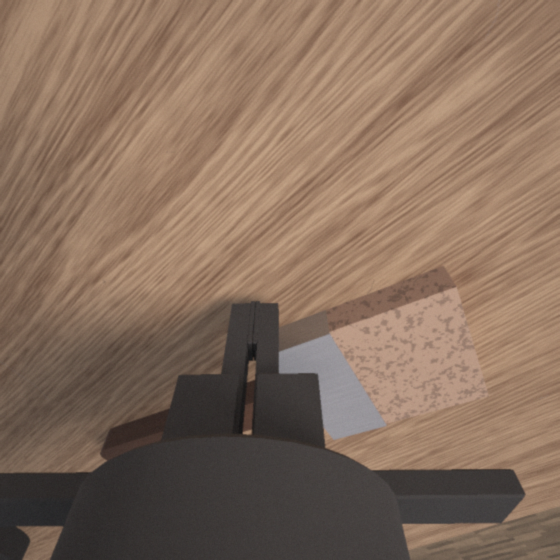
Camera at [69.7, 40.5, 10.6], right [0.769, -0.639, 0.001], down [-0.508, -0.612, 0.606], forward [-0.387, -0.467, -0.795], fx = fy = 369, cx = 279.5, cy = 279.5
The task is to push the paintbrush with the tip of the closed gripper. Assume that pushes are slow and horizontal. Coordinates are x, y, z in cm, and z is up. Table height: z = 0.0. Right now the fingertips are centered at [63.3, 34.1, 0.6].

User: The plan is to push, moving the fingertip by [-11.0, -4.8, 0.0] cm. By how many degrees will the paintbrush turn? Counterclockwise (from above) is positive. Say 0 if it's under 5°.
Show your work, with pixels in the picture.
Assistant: The push goes from [256, 309] to [164, 458].
In the picture, it goes mostly down.
The center of mass is at [312, 386].
The push's line passes left of the center of mass.
Pushing down, left of the center of mass, turns it counterclockwise.
Answer: 16

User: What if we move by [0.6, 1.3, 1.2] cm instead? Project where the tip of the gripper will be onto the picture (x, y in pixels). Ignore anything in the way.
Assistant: [242, 303]
